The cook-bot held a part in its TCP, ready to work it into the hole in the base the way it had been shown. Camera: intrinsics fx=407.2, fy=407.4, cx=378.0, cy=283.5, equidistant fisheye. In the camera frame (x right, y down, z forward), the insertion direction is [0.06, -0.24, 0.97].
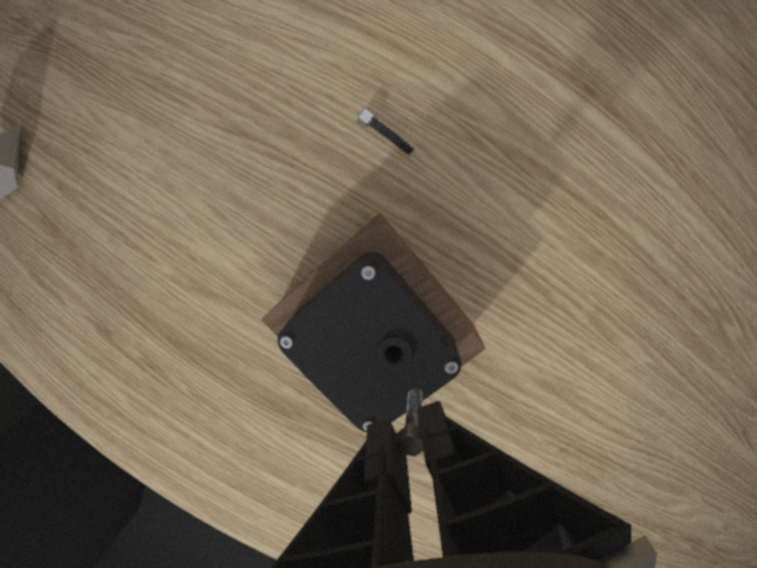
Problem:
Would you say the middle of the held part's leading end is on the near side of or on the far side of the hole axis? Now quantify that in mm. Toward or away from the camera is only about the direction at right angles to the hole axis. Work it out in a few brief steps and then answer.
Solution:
Tip at (415, 393), hole at (393, 354)
Gap along the axis ≈ 10.3 mm
Pushed straight in, it lands at (414, 382)
Its miss has a component of 28.0 px to the far side
Scale that way ≈ 2.16 px/mm
Offset = 28.0 / 2.16 = 13.0 mm
Answer: far side, 13.0 mm
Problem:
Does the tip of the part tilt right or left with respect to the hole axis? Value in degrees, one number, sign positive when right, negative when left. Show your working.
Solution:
Tip at (415, 393)
30 mm back along its center line: (411, 441)
If it were straight, that would be at (417, 437)
The difference has a component of 5.9 px left
At about 3.0 px/mm, that's 5.9 / 3.0 = 2.0 mm
Its rear end leans asin(2.0 / 30) = 4° that way, so its tip points right
Answer: 4
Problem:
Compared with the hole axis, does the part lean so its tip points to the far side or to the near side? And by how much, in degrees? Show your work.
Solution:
If it were straight, the part would be seen about 29° from end-on
It's seen about 33° from end-on
Its rear end leans 33 - 29 = 4° to the far side, so its tip points to the near side
Answer: near side, 4°
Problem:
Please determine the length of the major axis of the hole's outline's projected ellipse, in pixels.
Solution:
18 px
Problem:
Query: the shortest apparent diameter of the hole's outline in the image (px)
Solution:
17 px
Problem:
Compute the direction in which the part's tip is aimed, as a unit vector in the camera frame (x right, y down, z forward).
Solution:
[0.12, -0.30, 0.95]
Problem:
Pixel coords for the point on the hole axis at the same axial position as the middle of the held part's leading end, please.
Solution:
(393, 364)
